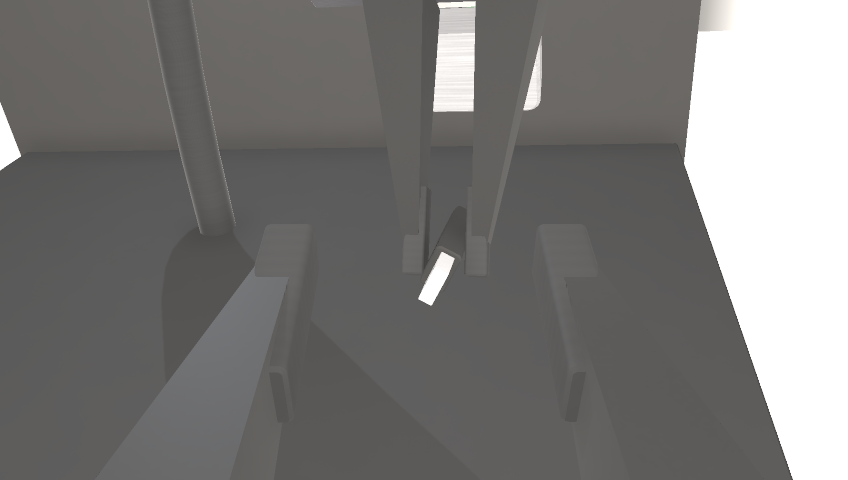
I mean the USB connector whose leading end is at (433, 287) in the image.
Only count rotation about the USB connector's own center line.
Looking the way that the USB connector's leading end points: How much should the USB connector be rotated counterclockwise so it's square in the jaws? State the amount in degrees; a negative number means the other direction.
-28

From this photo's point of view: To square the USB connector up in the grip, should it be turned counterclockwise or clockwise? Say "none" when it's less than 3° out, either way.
counterclockwise

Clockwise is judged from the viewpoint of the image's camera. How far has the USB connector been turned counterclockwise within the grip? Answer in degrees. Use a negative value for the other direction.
-28

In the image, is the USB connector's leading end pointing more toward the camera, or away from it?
toward

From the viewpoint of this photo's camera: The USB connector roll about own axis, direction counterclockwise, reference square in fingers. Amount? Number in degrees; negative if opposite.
-28
